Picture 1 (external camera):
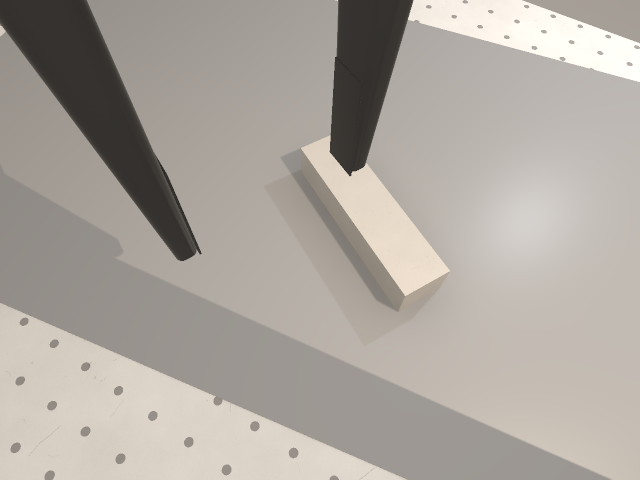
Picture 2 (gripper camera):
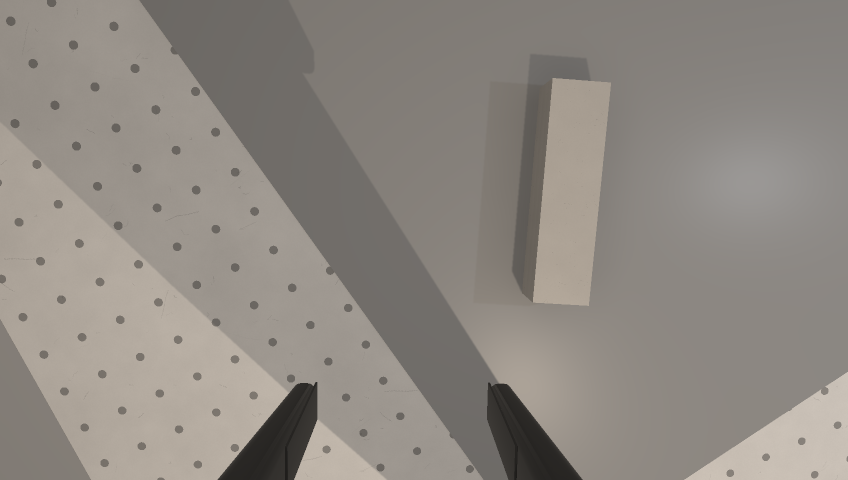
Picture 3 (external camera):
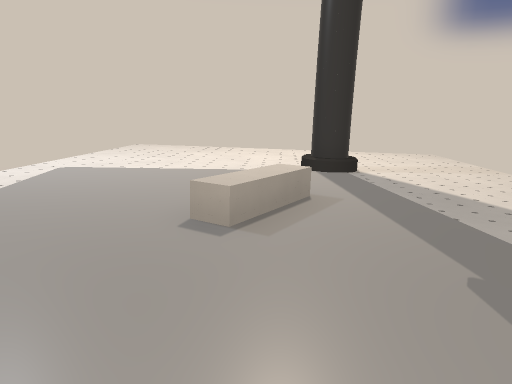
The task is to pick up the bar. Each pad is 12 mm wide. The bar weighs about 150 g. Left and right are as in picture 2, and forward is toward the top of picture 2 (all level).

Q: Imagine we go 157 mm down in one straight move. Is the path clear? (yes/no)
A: yes
